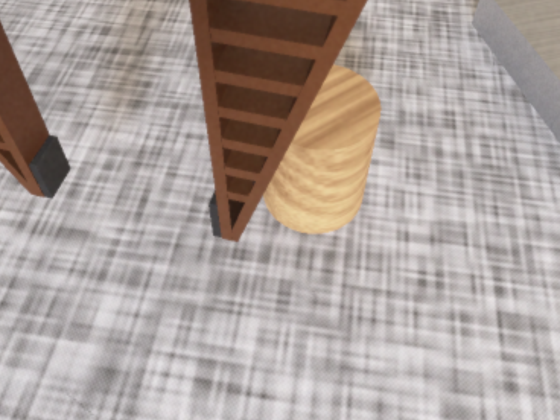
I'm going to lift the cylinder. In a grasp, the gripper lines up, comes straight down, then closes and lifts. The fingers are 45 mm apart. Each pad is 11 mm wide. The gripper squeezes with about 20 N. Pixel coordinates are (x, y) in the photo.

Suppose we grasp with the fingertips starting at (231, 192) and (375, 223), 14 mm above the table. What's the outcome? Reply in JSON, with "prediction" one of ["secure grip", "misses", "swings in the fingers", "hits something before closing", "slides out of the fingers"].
{"prediction": "slides out of the fingers"}
